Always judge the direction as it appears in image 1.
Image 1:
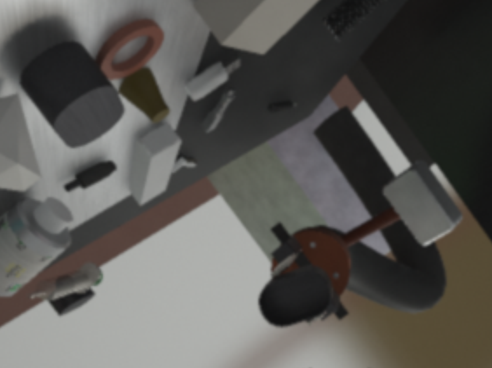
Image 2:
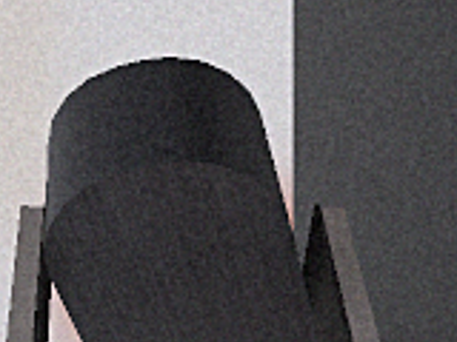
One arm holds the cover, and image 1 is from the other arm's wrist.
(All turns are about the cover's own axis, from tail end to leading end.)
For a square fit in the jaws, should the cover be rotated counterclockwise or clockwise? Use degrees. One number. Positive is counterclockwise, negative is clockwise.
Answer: +17
